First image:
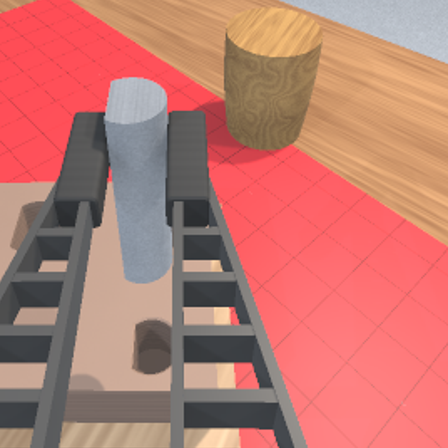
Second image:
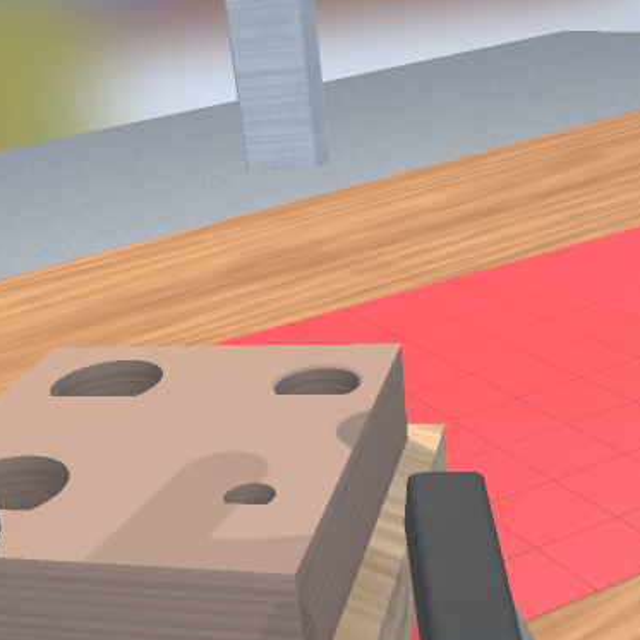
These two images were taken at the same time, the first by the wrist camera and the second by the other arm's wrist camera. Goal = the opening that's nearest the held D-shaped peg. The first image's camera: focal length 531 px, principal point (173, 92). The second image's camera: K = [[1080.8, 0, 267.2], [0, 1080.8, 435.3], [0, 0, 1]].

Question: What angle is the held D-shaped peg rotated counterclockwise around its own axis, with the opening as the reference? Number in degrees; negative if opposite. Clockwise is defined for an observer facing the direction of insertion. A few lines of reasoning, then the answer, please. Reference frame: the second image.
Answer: Across its leading end, its midline runs from (249, 166) to (329, 161)
Matched to the opening, that would run from (249, 166) to (329, 161)
So it's rolled about 0°
=> 0

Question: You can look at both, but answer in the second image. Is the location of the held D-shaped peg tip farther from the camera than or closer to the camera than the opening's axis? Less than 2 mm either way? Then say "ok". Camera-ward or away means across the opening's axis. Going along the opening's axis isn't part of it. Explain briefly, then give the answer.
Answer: The second image: leading end at (288, 164), opening at (316, 382)
The first image: leading end at (143, 257), opening at (150, 344)
Let g be the gap along the axis, d the offset away from the second image's camera, and s the offset to the right in the second image
s ≈ -1.0 mm
In the second image it looks 48.7 mm out along the axis: 0.92 g + 0.39 d = 48.7
In the first image it looks 0.1 mm across the axis (right is positive): 0.99 d + 0.15 s = 0.1
Solving: g = 52.8 mm, d = 0.3 mm
=> ok

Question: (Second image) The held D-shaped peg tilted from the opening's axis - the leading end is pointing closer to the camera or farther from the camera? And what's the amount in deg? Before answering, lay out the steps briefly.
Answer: If it were straight, the held D-shaped peg would be seen about 79° from end-on
It's seen about 79° from end-on
Its back end leans 79 - 79 = 0°
=> 0 degrees

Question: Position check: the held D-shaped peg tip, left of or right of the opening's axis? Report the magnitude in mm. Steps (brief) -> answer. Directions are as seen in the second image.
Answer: Leading end at (288, 164), opening at (316, 382)
Gap along the axis ≈ 52.7 mm
Pushed straight in, it lands at (313, 382)
Its miss has a component of 3.9 px left
Scale that way ≈ 4.13 px/mm
Offset = 3.9 / 4.13 = 0.9 mm
=> 0.9 mm left

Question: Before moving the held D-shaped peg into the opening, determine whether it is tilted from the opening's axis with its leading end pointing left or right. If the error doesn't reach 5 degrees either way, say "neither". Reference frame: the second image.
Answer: neither
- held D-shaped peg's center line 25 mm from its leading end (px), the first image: (138, 204)
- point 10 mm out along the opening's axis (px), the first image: (149, 330)
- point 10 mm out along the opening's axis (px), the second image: (312, 343)
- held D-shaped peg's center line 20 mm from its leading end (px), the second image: (277, 70)
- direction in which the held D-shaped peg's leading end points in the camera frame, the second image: [0.13, 0.89, 0.43]
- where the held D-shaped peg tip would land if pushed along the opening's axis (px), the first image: (150, 342)
